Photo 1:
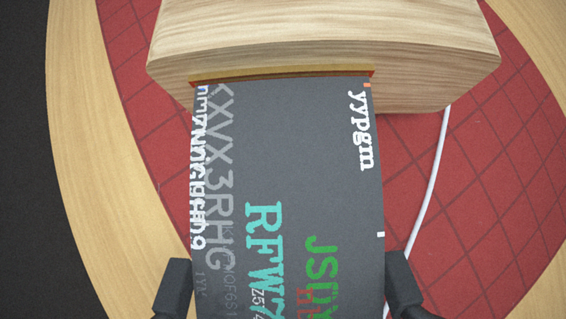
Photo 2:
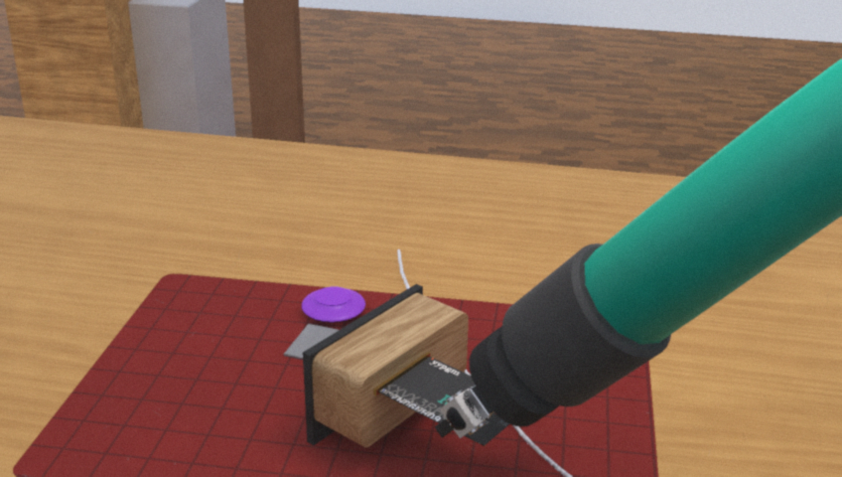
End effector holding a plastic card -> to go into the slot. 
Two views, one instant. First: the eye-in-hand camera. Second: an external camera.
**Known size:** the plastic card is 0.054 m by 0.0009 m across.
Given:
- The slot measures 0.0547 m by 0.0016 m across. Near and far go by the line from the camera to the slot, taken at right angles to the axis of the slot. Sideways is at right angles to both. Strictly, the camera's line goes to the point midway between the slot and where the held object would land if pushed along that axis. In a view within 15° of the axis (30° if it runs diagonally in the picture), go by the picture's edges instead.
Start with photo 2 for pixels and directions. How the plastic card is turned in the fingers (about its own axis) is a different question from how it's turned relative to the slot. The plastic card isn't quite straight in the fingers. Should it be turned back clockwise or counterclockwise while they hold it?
It should be turned back clockwise, 3 degrees.
